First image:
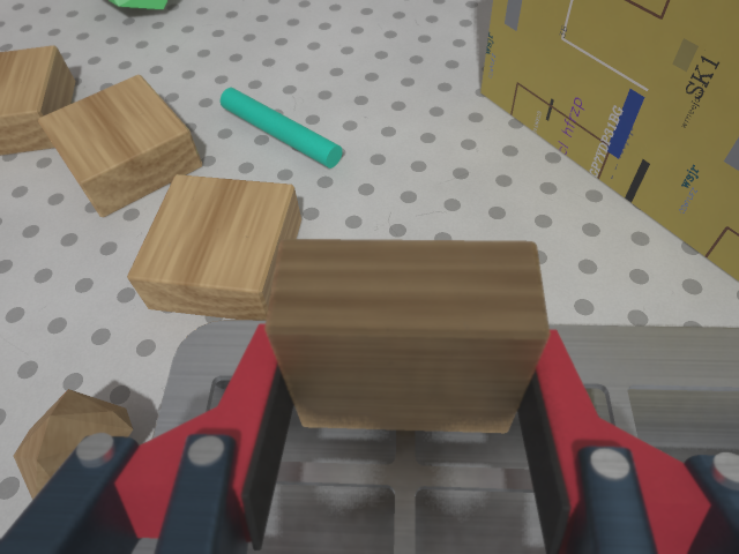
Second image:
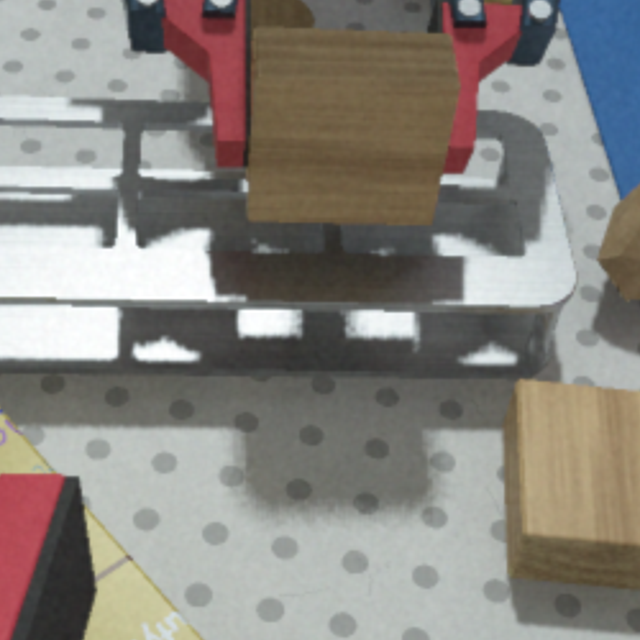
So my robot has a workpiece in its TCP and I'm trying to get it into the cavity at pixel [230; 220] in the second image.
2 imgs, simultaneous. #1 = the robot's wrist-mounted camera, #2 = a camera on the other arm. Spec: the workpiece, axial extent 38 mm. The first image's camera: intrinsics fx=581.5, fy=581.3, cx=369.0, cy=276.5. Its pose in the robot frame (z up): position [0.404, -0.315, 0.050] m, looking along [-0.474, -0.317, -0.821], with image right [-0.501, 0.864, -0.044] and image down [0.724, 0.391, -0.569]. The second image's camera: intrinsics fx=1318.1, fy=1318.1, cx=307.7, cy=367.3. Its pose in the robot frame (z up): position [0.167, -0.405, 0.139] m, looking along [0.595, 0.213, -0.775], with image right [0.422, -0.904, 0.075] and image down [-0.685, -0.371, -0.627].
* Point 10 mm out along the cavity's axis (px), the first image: (522, 404)
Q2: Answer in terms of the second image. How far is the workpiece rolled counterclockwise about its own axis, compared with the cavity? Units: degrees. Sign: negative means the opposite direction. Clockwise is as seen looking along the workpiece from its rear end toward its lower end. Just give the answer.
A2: -0.2
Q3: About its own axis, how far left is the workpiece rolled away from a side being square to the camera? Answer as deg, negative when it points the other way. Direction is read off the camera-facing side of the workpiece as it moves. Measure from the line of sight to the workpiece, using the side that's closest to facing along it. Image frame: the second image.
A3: -8.3
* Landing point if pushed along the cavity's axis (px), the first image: (404, 409)
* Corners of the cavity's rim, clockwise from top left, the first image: (415, 379), (607, 384), (624, 472), (415, 465)
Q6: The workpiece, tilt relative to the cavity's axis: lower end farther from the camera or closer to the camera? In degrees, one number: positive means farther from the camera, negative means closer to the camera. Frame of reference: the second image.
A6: 0.0
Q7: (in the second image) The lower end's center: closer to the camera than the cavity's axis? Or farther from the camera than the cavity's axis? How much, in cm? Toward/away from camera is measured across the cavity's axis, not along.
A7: 0.04 cm closer
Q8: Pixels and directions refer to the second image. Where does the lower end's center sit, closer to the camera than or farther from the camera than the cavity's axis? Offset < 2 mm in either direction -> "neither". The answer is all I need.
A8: neither
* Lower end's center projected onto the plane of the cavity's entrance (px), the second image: (333, 230)
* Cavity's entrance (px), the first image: (514, 423)
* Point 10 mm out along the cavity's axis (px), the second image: (231, 187)
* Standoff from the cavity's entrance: 0.99 cm
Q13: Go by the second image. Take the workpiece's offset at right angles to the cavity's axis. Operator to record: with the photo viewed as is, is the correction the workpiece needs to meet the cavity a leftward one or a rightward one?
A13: Leftward
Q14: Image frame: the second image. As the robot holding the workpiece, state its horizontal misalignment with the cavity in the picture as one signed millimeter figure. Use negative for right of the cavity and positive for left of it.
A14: -22.9 mm
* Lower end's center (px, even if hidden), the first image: (404, 390)
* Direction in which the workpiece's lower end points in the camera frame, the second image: [-0.08, 0.63, 0.78]
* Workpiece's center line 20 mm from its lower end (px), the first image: (405, 341)
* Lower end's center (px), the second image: (337, 198)
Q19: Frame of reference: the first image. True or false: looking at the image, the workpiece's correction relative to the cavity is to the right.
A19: True
